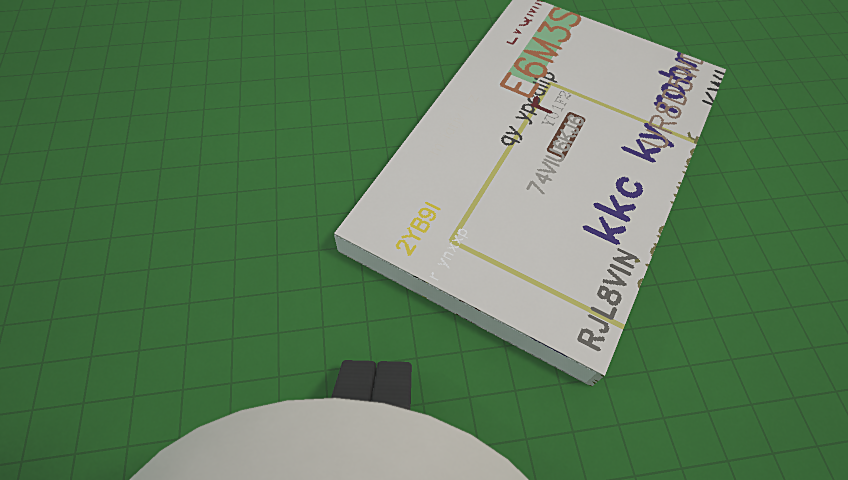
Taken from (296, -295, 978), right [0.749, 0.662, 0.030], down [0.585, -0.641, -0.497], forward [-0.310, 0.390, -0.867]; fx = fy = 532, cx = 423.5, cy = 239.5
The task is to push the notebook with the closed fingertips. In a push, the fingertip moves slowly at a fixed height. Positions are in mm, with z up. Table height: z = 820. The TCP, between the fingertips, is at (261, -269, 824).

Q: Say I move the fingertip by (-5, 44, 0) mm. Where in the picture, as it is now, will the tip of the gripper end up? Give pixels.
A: (459, 264)

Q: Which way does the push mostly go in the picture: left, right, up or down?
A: up

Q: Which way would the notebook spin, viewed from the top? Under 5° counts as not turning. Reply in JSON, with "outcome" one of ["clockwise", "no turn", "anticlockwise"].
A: {"outcome": "no turn"}
